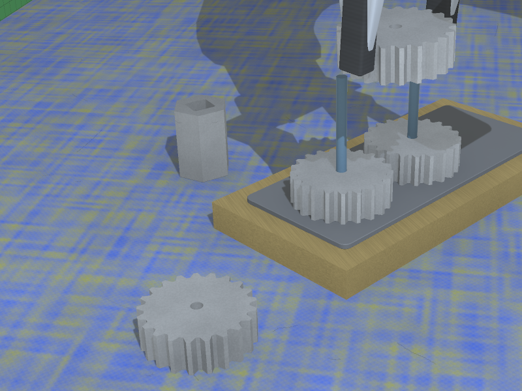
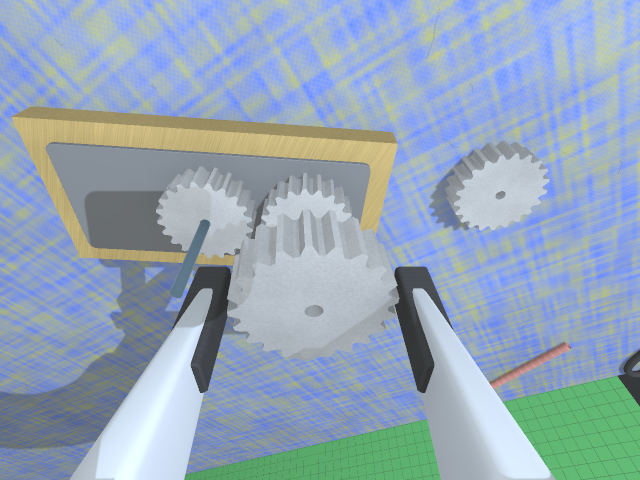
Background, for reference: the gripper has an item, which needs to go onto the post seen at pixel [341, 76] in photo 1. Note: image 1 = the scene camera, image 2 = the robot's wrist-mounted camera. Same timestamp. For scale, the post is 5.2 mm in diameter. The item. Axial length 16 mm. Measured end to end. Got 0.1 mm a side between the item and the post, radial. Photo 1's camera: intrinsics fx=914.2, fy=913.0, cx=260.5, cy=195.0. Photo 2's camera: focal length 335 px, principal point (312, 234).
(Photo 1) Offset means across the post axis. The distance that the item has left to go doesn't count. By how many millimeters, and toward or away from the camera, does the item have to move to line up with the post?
21.0 mm away from the camera.
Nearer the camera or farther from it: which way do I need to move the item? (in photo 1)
Farther from it.
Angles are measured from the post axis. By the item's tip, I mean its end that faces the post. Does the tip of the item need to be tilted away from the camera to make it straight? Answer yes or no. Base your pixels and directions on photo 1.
no
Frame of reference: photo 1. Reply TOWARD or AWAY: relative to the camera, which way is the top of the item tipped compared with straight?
TOWARD
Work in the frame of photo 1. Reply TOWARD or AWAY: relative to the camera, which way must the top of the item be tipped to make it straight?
AWAY
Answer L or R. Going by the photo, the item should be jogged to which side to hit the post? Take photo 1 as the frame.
L
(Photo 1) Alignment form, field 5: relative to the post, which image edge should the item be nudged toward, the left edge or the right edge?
Left edge
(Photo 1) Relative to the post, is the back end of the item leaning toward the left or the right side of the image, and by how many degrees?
Toward the left side, 2 degrees
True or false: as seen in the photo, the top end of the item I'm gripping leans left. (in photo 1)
True
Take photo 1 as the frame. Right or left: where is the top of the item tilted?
left
